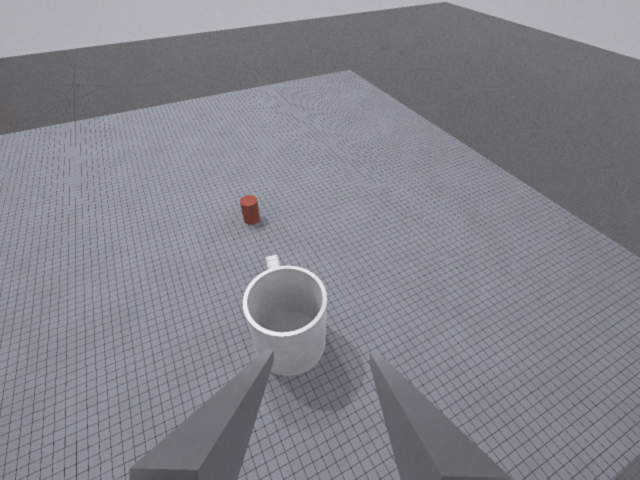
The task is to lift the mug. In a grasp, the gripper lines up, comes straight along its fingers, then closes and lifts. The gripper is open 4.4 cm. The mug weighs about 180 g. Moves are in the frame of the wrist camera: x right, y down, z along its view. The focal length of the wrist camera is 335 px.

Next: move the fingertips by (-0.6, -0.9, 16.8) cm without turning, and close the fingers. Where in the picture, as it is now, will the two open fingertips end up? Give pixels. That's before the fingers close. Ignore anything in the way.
(291, 286) and (337, 287)

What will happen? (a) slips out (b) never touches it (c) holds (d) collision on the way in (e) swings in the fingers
c

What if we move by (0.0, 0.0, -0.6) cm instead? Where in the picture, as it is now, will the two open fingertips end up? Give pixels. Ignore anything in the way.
(272, 360) and (371, 362)

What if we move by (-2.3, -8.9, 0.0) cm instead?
(224, 162) and (319, 163)

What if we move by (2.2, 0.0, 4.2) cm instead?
(321, 330) and (396, 332)

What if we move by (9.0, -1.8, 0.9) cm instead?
(460, 313) and (551, 314)

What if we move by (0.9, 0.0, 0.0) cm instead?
(292, 355) and (387, 357)

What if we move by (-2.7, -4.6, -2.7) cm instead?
(192, 259) and (308, 261)

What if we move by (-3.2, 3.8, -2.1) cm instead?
(185, 470) and (295, 473)
